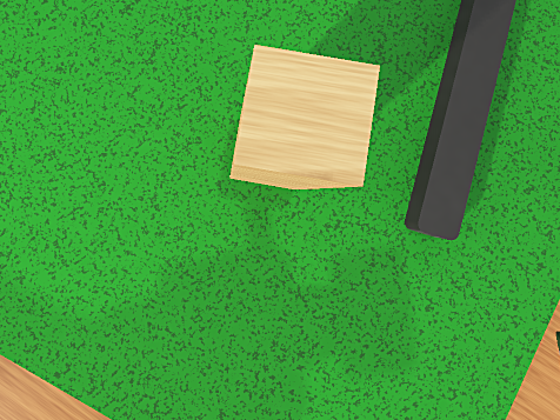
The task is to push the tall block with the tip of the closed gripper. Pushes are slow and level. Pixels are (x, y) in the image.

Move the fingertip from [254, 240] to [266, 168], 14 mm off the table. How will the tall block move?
It slides along with almost no turn.
